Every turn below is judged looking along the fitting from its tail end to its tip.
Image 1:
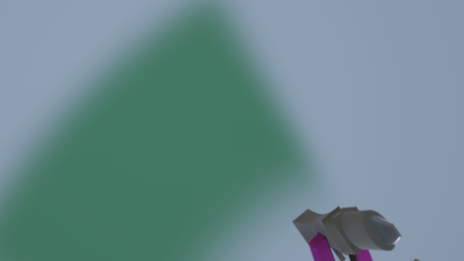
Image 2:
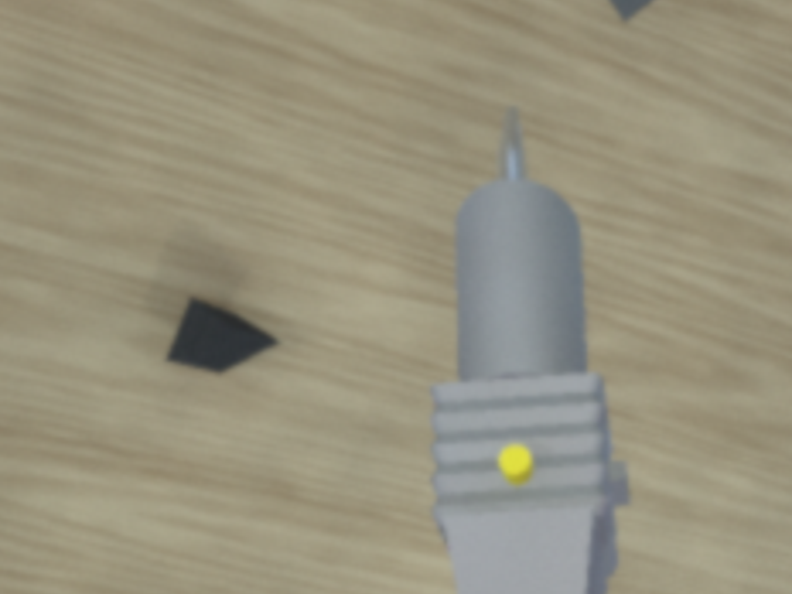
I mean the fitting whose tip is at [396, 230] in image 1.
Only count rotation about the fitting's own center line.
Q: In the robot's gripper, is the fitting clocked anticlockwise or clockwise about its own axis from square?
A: anticlockwise
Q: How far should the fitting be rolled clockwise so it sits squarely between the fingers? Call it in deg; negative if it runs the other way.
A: 4
